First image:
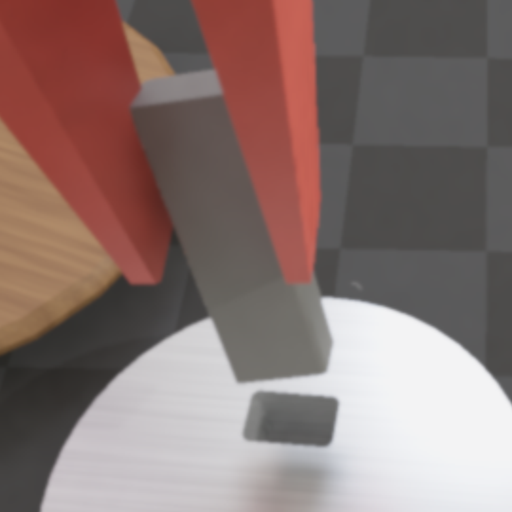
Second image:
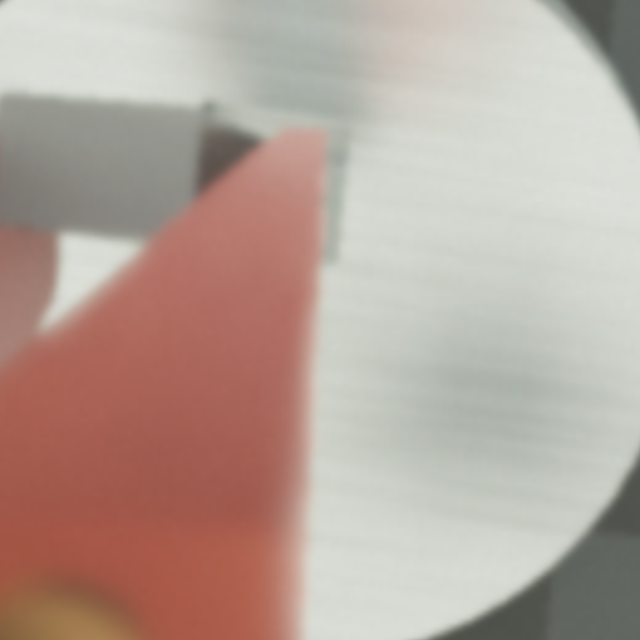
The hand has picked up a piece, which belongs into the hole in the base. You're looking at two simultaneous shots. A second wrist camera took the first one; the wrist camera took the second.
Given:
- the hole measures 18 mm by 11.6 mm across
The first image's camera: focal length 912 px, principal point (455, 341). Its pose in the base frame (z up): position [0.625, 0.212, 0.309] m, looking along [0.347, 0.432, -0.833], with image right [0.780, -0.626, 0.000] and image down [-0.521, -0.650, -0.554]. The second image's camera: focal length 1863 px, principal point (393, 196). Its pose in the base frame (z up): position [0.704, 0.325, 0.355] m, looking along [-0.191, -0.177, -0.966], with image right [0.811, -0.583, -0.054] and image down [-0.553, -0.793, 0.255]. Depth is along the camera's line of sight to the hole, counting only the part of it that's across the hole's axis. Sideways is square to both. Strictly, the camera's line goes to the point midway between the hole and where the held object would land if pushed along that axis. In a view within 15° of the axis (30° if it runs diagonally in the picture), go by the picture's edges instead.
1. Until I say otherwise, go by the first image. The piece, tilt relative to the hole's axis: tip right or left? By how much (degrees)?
Right, 2 degrees

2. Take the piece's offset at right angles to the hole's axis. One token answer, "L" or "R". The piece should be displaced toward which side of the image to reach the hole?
L

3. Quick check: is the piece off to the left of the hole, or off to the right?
It's off to the right.

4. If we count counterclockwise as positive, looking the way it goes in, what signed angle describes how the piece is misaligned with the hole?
5°

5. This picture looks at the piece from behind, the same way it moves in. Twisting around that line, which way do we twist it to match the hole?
Clockwise.

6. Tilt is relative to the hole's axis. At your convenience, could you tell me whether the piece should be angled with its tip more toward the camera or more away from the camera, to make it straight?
Away

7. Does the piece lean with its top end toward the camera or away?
away

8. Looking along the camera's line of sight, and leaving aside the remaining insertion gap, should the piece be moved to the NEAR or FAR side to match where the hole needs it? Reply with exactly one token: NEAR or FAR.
FAR

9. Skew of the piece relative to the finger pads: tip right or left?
Right
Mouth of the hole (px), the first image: (291, 418)
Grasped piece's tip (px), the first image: (285, 361)
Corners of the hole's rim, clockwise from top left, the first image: (252, 389), (341, 396), (332, 448), (239, 440)
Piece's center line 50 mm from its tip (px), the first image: (193, 94)
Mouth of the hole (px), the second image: (267, 159)
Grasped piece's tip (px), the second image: (263, 211)
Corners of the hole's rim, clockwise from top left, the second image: (195, 98), (353, 122), (339, 220), (183, 196)
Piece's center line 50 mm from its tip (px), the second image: (96, 166)
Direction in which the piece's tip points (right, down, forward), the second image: [0.19, 0.08, 0.98]
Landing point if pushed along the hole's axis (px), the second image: (286, 162)
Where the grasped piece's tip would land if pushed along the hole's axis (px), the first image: (302, 418)

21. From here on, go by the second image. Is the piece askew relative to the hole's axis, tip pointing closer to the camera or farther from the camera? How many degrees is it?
Farther, 14 degrees

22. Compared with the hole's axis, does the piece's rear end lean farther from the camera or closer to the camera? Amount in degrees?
Closer, 14 degrees
